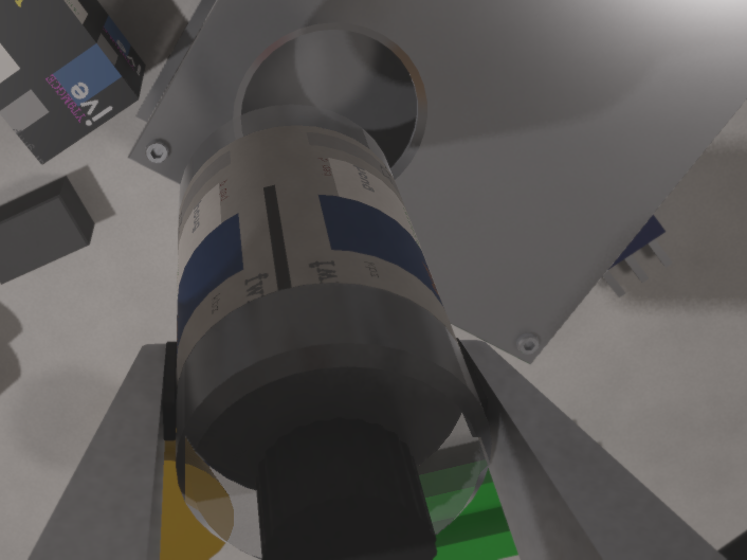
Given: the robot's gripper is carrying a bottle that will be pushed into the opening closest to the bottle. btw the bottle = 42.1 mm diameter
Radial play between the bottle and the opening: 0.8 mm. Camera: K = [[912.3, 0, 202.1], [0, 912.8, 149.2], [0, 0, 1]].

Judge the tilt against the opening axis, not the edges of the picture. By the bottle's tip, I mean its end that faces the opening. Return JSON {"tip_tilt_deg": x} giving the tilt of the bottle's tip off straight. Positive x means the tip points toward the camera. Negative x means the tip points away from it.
{"tip_tilt_deg": 8}
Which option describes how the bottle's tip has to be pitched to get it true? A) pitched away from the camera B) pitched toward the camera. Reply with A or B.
A
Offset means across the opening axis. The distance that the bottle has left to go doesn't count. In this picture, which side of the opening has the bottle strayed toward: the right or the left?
It has strayed toward the left.
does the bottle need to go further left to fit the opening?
no
